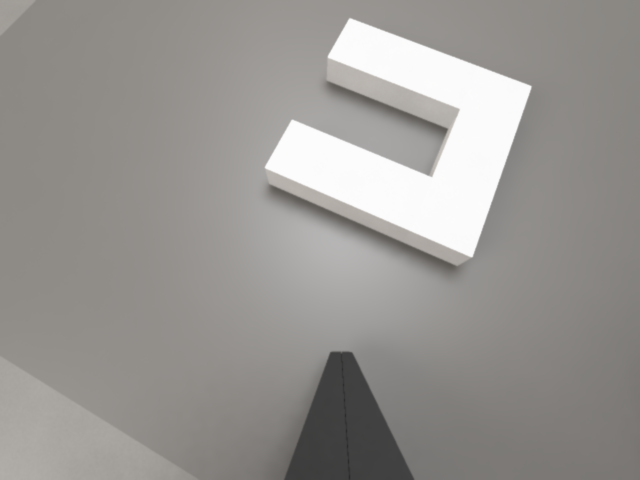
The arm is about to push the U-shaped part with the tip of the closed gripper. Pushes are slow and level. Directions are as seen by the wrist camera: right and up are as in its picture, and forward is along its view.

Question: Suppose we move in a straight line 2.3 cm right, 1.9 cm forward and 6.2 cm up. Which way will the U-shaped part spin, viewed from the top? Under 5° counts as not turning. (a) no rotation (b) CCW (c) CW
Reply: a
